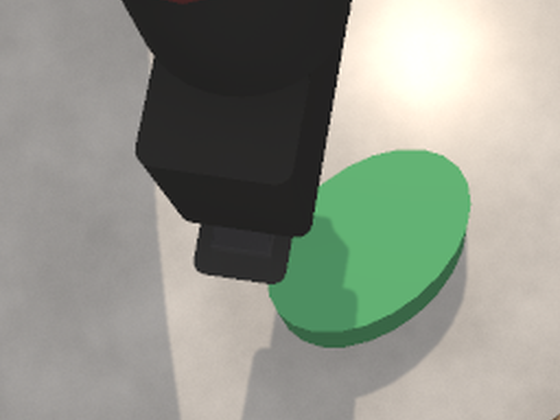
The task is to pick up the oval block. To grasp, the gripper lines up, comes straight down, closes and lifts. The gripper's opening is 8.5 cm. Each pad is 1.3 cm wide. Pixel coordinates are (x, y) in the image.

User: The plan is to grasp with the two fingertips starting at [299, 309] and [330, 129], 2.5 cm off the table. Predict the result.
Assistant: A finger hits the oval block on the way in.
